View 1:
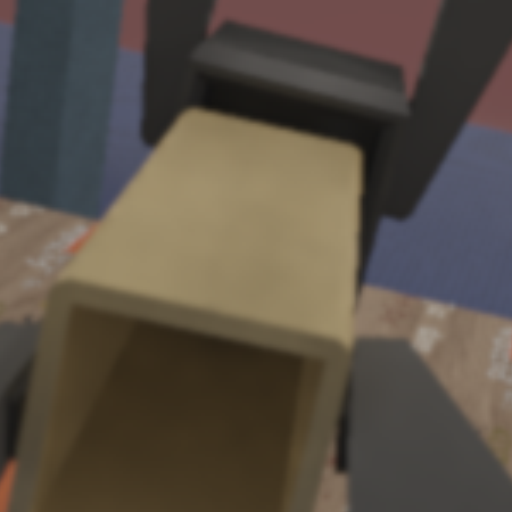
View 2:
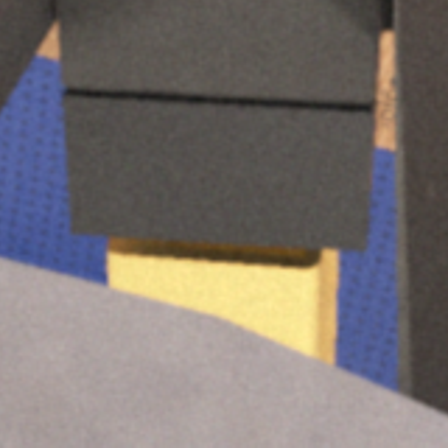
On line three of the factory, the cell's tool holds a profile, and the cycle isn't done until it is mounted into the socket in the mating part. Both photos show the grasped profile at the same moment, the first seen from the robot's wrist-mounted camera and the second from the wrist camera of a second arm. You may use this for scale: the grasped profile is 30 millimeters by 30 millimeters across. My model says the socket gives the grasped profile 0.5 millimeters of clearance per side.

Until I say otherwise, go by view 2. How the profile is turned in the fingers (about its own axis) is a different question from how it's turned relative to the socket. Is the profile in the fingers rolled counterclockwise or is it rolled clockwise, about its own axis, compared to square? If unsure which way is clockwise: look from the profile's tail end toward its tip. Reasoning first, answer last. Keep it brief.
Across its tip, its midline runs from [134, 178] to [331, 193]
Square in the fingers, that would run from [142, 165] to [327, 207]
So it's rolled about 11° clockwise
Answer: Clockwise
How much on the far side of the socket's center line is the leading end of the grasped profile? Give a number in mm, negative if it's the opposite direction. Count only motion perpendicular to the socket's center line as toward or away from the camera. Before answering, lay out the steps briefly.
View 2: tip at [232, 185], socket at [243, 144]
View 1: tip at [253, 214], socket at [271, 194]
Let g be the gap along the axis, d the offset away from view 2's camera, and s the offset to the right in view 2
s ≈ -1.6 mm
In view 2 it looks 5.7 mm out along the axis: 0.79 g - 0.62 d = 5.7
In view 1 it looks 4.0 mm out along the axis: 0.27 g + 0.96 d + 0.13 s = 4.0
Solving: g = 8.7 mm, d = 1.9 mm
Answer: 1.9
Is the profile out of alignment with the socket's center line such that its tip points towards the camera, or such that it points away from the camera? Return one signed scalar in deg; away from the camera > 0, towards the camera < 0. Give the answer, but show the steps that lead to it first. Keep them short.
Tip at [232, 185]
20 mm back along its center line: [233, 292]
If it were straight, that would be at [233, 292]
The difference has a component of 0.0 px towards the camera
At about 5.1 px/mm, that's 0.0 / 5.1 = 0.0 mm
Its tail end leans asin(0.0 / 20) = 0° that way
Answer: 0
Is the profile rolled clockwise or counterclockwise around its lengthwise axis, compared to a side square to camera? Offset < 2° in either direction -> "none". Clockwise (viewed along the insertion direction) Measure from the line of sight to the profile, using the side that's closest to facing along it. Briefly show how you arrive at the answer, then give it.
Across its tip, its midline runs from [134, 178] to [331, 193]
Square to the camera, that would run from [130, 193] to [332, 178]
So it's rolled about 12° counterclockwise
Answer: Counterclockwise
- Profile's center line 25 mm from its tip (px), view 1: [237, 261]
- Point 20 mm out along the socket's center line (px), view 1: [261, 227]
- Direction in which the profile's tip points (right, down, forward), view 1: [0.00, -0.22, 0.98]
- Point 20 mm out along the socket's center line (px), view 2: [244, 255]
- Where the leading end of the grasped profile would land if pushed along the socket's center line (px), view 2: [232, 136]
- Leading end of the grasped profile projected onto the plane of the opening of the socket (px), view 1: [258, 200]
